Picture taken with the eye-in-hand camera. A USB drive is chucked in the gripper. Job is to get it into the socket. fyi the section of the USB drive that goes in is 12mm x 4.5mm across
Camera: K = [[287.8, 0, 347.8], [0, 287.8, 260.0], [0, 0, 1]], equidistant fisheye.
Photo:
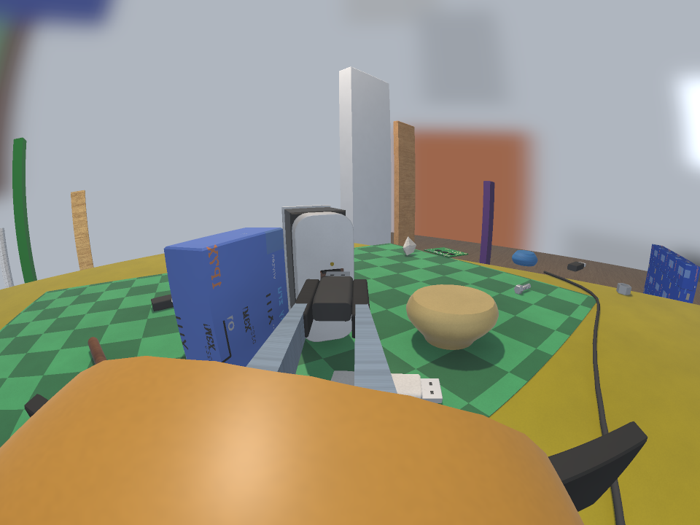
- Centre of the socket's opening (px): [332, 274]
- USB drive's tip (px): [338, 275]
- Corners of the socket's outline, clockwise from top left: [320, 270], [343, 268], [344, 277], [320, 279]
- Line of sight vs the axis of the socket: 21 degrees
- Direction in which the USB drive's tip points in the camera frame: [0.03, -0.27, 0.96]
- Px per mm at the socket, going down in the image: 1.9
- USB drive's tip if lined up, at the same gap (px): [333, 275]
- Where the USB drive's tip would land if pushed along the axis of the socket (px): [337, 274]
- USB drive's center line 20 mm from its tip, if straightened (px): [350, 287]
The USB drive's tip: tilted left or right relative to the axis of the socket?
Right
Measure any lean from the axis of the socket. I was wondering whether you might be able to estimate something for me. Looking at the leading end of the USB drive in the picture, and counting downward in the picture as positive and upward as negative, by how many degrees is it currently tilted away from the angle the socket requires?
-2°
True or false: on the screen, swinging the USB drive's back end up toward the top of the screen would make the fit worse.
False
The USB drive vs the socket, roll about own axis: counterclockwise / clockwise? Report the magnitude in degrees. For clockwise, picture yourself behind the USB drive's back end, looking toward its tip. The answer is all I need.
0 degrees
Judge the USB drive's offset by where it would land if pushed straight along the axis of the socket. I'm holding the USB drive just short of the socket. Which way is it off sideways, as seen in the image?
Right.
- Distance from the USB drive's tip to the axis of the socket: 2.8 mm
